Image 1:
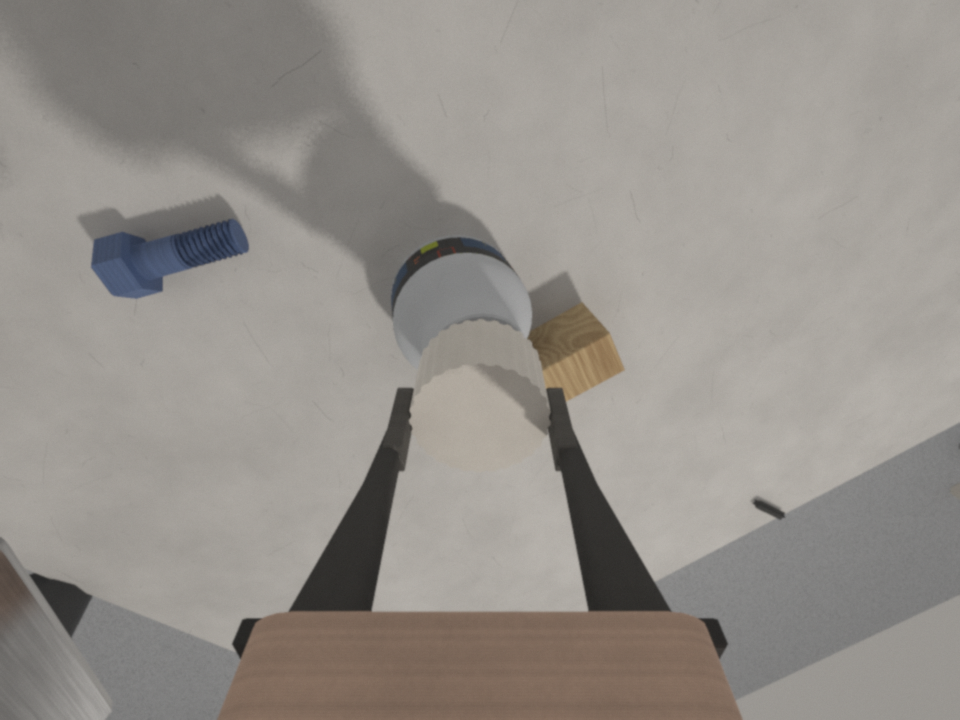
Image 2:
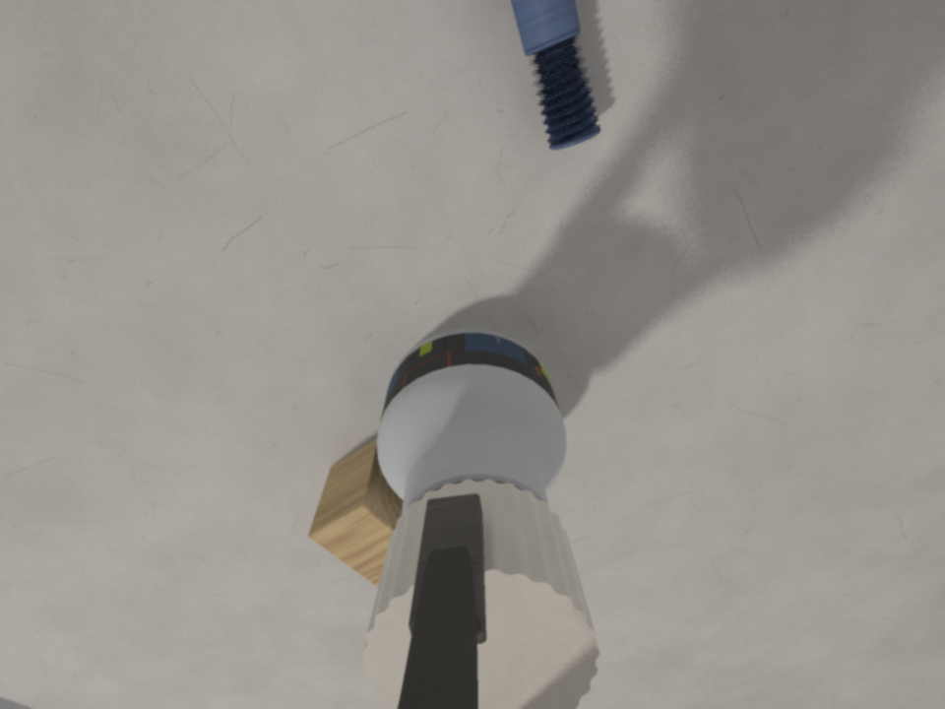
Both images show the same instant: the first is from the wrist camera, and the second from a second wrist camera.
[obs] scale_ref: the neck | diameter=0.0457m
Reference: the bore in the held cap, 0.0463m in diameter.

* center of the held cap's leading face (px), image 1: (479, 373)
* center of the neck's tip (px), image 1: (478, 361)
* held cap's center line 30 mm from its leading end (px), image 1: (479, 420)
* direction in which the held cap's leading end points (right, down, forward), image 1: [0.00, -0.55, 0.84]
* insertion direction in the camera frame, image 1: [-0.20, -0.53, 0.83]
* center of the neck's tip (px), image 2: (476, 532)
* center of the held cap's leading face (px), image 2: (479, 557)
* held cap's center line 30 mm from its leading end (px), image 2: (480, 658)
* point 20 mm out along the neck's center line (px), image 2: (479, 596)
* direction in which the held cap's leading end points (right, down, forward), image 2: [0.00, -0.32, 0.95]
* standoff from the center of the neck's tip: 10 mm
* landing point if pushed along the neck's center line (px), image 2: (477, 529)
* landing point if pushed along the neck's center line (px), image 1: (475, 361)
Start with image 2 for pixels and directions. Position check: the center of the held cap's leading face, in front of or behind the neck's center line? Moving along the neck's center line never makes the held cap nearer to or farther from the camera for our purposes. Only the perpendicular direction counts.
in front
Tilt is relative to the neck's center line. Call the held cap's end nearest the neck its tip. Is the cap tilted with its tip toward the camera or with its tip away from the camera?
It's tilted 11° with its tip away from the camera.
